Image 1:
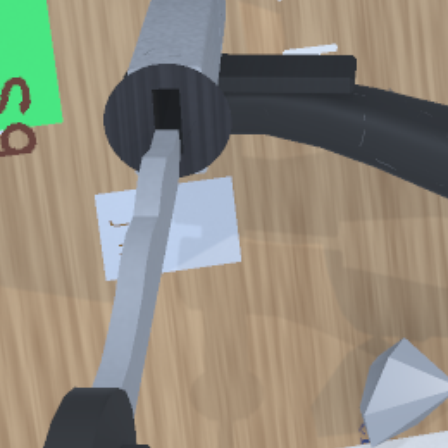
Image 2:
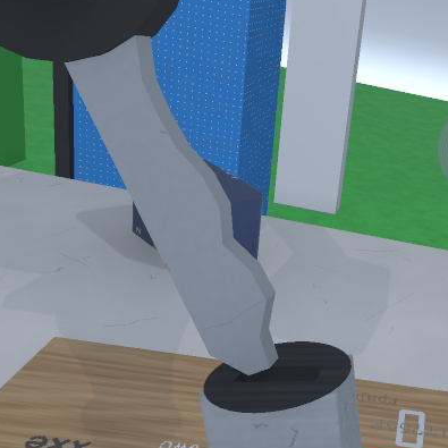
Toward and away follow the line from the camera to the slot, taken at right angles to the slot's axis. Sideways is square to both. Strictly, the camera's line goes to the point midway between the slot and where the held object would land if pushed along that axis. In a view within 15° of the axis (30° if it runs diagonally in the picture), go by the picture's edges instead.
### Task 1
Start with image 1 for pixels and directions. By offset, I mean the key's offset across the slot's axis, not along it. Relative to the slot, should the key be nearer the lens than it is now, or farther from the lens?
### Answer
Nearer
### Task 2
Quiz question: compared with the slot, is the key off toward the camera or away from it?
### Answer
Away from it
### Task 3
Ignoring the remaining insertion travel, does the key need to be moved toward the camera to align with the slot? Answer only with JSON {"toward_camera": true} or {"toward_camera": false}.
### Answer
{"toward_camera": true}
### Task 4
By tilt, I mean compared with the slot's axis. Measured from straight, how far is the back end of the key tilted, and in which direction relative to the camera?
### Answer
20°, away from the camera
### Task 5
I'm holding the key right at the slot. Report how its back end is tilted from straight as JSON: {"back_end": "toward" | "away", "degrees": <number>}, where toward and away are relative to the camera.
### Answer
{"back_end": "away", "degrees": 20}
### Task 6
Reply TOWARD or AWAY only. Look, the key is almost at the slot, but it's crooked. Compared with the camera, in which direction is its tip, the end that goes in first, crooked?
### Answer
TOWARD
